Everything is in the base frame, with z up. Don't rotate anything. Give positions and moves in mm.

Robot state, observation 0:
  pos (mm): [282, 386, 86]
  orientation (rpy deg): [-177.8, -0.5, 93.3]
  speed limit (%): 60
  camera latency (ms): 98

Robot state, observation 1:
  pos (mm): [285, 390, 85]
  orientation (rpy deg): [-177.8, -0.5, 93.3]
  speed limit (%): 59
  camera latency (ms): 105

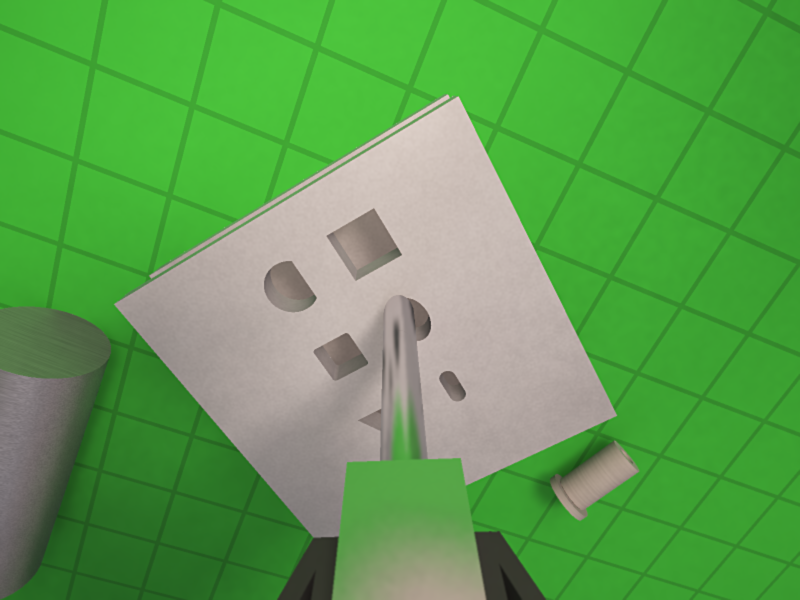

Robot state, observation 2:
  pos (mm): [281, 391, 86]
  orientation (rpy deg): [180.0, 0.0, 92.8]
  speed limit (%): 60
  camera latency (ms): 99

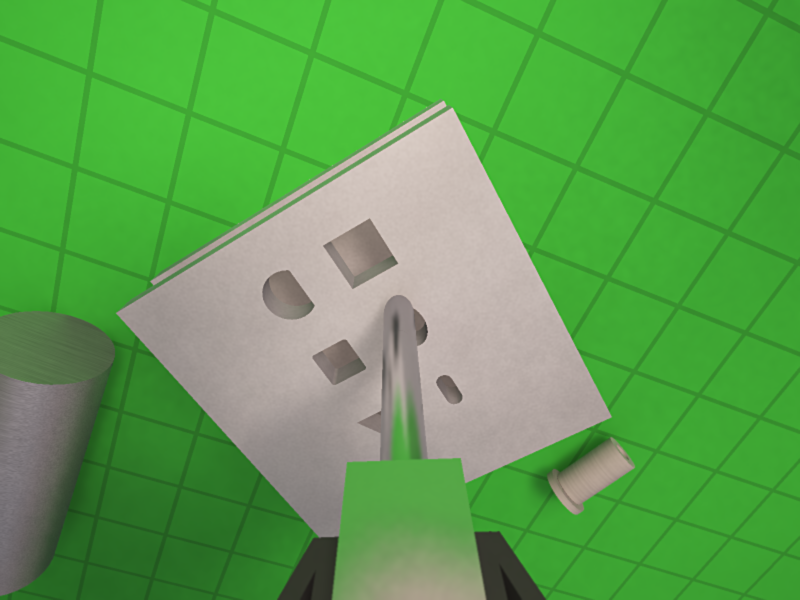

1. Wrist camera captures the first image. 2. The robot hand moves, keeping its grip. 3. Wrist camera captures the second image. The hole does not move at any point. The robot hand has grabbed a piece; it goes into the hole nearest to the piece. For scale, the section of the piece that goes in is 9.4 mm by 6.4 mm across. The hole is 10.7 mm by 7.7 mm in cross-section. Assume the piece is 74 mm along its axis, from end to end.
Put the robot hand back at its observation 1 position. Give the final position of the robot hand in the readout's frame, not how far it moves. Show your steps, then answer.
Now at [281, 391, 86]
Move by [4, -1, -1]
x: 281 + 4 = 285
y: 391 - 1 = 390
z: 86 - 1 = 85
Answer: [285, 390, 85]

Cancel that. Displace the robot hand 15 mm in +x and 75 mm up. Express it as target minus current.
[15, 0, 75]
